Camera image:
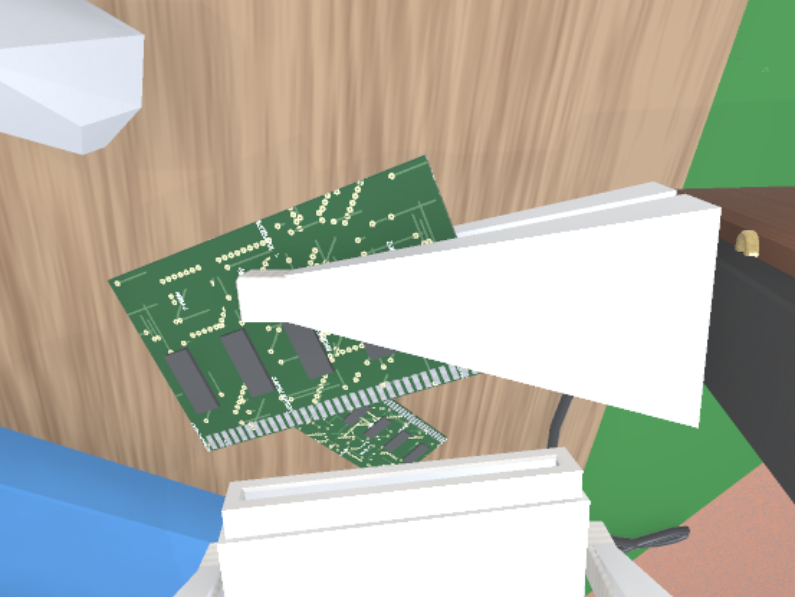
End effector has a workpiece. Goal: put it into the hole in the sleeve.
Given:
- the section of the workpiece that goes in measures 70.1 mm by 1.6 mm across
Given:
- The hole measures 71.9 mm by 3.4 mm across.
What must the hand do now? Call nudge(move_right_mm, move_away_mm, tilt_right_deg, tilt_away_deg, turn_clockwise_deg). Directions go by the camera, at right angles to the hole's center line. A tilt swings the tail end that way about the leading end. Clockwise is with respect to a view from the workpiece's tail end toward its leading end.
nudge(12.1, 2.1, 20, 0, -17)
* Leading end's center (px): (347, 410)
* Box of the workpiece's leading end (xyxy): [213, 365, 498, 450]
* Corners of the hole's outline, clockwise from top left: (244, 489), (555, 456), (561, 463), (242, 498)
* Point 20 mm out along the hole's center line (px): (403, 395)
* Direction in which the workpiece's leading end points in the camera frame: [0.37, 0.88, 0.30]
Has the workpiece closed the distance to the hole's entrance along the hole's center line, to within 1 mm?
No
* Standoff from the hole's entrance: 18 mm
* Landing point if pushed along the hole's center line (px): (352, 486)
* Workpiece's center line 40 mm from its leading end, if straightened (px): (334, 222)
